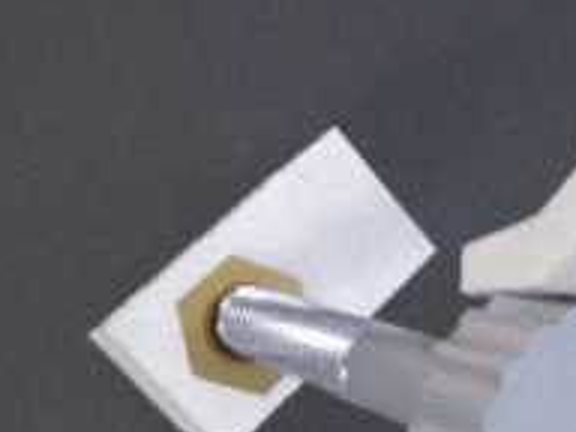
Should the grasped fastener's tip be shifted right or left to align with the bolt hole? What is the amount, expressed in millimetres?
1 mm right
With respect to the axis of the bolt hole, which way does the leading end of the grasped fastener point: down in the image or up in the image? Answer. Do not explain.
Up
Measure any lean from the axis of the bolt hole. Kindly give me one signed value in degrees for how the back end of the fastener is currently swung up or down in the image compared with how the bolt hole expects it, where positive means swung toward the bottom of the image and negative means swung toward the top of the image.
+12°
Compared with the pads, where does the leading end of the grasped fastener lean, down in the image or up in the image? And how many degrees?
11 degrees up
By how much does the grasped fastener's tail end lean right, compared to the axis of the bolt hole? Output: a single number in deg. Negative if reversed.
14
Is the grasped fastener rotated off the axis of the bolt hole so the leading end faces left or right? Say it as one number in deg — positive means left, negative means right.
14
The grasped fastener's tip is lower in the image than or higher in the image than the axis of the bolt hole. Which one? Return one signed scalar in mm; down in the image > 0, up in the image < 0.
-2
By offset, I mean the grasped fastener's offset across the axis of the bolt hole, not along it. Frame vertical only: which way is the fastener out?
Toward the top
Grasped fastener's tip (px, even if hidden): (249, 318)
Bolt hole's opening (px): (247, 325)
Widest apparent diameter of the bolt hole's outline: 74 px
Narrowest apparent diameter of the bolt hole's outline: 73 px
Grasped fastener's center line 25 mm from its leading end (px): (292, 334)
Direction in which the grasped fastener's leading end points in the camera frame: [-0.60, -0.19, 0.78]
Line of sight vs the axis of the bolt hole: 13 degrees
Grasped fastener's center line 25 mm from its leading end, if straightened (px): (271, 314)
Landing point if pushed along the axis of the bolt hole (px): (243, 319)
